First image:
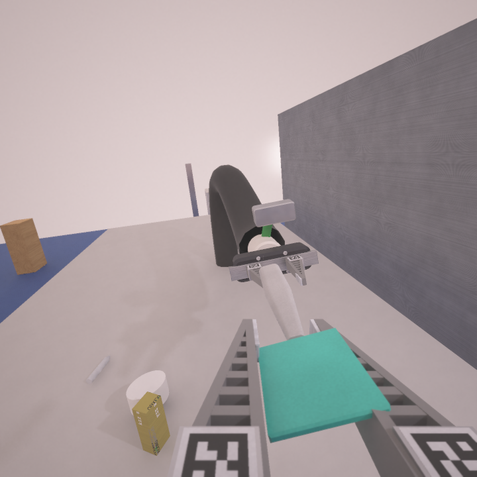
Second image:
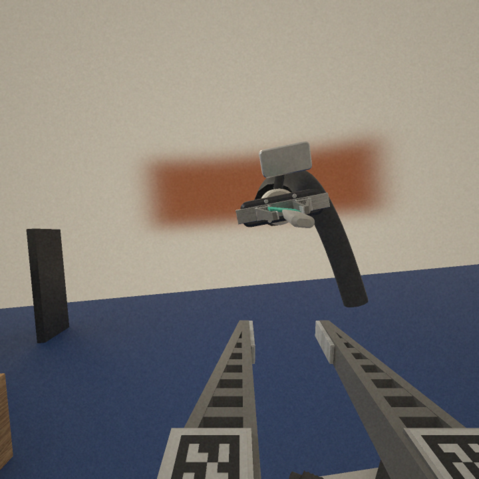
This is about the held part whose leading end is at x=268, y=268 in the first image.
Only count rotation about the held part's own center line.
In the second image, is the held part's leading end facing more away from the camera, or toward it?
toward
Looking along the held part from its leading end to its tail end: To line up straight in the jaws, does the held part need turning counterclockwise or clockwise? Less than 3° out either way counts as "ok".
counterclockwise
